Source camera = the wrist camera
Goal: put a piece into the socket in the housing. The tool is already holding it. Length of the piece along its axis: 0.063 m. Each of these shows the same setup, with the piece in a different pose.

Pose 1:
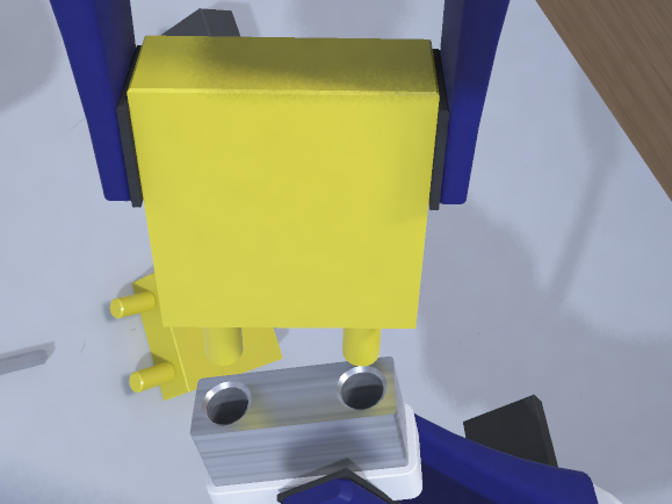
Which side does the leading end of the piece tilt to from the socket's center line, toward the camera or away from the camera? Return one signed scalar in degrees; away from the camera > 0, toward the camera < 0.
4
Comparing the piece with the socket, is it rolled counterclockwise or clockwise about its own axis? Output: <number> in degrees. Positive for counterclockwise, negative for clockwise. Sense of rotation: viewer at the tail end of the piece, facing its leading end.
0
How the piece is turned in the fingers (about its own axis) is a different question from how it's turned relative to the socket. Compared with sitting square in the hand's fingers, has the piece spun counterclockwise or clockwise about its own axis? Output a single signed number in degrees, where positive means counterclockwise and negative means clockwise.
0
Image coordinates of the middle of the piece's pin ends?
(292, 352)
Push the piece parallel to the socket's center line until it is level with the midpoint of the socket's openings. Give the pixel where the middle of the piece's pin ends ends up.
(298, 368)

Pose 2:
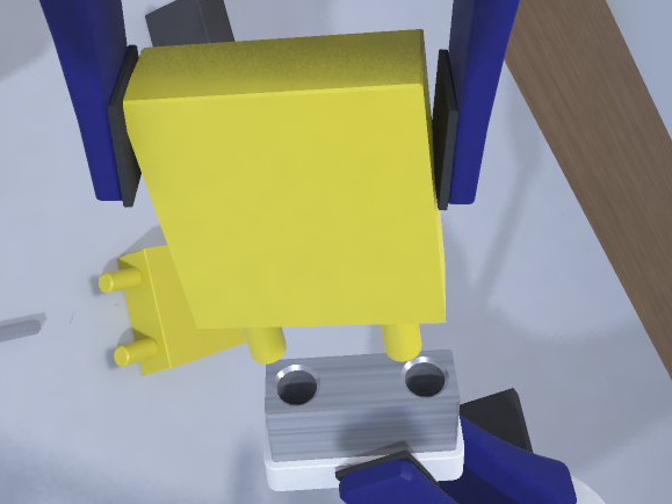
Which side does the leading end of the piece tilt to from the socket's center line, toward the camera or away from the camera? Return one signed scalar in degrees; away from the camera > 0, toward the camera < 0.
0
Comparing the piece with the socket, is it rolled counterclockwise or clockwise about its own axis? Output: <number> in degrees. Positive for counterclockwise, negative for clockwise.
-7
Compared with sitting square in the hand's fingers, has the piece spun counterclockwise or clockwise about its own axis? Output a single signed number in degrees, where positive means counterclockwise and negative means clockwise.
-4
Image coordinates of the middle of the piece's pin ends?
(335, 349)
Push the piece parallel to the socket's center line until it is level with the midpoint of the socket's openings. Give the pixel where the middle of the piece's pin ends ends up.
(338, 392)

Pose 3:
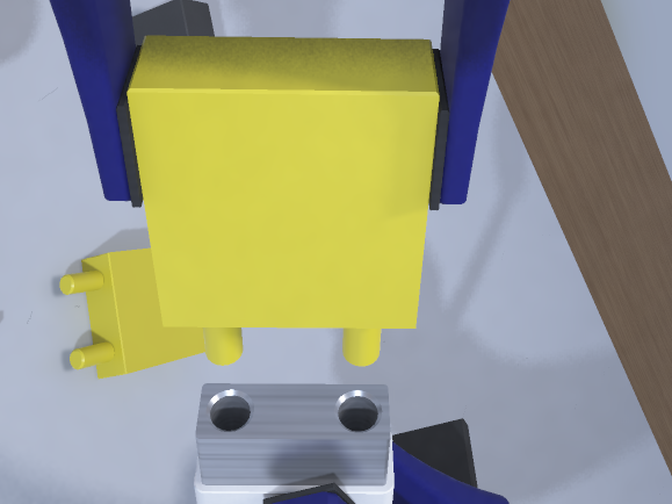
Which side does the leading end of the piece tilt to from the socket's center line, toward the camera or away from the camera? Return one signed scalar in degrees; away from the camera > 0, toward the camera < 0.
0
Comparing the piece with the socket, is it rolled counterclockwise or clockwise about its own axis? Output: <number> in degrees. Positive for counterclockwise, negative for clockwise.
0
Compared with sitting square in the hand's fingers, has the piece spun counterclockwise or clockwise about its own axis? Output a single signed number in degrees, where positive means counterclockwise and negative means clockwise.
0
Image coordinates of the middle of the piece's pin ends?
(292, 352)
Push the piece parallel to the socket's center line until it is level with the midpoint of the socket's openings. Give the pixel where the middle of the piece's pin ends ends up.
(294, 410)

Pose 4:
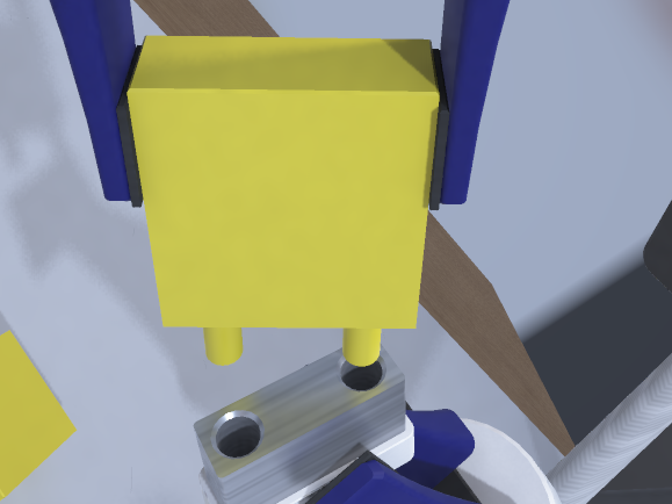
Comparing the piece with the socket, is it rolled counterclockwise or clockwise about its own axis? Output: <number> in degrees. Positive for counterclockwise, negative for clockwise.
-29
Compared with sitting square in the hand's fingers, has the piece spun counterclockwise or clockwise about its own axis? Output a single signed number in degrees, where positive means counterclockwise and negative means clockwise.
0
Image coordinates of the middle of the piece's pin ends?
(292, 352)
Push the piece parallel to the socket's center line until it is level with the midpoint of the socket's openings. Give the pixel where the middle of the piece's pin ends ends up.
(294, 365)

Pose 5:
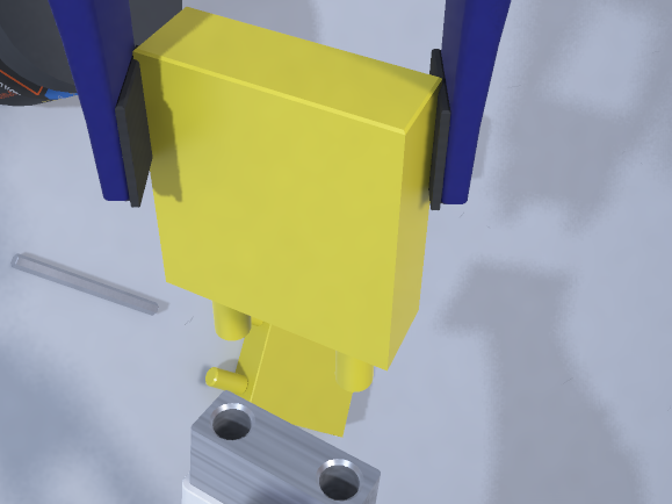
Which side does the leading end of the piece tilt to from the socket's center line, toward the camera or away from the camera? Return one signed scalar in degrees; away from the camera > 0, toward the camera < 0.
8
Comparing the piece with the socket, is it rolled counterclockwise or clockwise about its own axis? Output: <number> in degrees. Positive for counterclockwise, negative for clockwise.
4
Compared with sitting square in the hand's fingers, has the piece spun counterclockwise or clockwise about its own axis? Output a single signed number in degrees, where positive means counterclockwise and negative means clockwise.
-26
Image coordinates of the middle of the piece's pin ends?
(292, 352)
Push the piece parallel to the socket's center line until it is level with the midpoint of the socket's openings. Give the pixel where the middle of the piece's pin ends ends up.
(283, 449)

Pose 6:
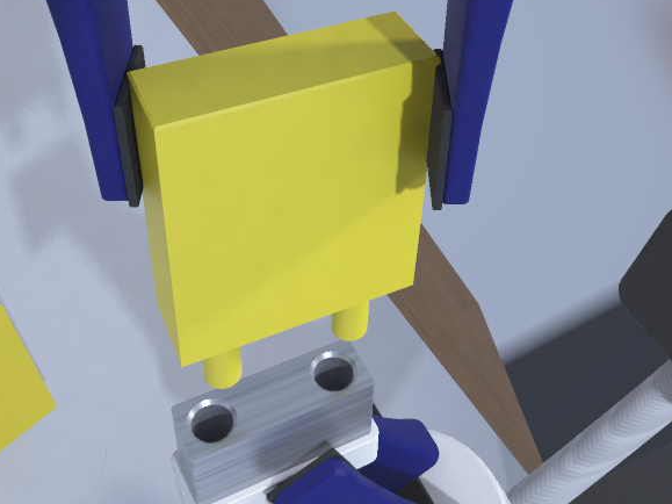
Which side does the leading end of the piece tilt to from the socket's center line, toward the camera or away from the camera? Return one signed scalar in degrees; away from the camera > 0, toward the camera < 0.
1
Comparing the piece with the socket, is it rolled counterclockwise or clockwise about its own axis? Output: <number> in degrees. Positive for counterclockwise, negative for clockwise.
-1
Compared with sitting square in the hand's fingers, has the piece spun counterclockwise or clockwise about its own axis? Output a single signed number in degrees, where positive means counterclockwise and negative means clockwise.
25
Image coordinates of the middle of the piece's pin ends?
(287, 350)
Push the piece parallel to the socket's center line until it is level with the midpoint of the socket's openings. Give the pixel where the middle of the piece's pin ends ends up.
(288, 389)

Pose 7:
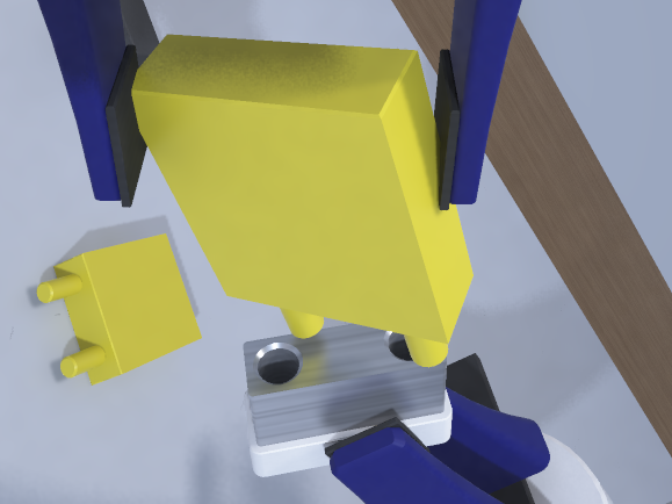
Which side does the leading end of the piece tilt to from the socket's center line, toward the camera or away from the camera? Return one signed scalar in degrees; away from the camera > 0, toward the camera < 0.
2
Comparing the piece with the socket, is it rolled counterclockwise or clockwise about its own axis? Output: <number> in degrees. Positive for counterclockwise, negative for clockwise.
-34
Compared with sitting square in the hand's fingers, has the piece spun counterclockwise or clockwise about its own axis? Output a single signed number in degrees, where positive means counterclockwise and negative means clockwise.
-24
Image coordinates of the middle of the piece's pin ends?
(366, 338)
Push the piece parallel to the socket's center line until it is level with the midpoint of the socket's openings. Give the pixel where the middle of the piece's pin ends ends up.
(367, 354)

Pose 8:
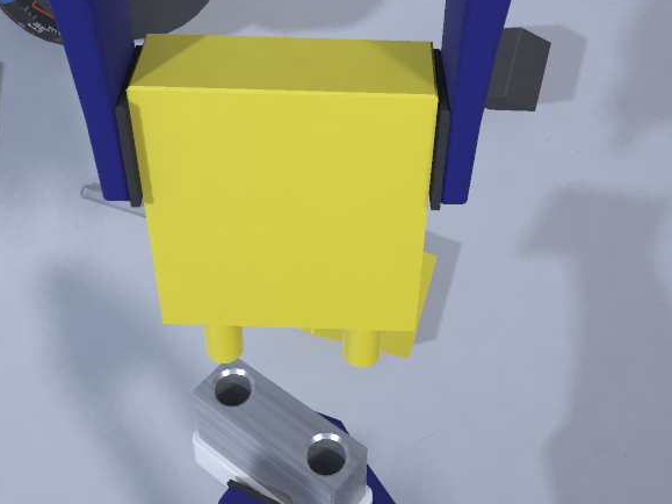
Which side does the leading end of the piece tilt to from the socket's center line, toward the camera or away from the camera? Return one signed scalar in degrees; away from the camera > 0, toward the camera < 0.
0
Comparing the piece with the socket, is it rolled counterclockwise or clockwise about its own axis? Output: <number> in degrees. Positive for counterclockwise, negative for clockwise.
36
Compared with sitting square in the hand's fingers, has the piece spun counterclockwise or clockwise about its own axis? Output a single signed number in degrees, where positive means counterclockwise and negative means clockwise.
-2
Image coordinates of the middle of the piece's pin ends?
(293, 351)
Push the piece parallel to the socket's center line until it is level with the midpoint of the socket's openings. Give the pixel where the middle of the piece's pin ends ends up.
(295, 434)
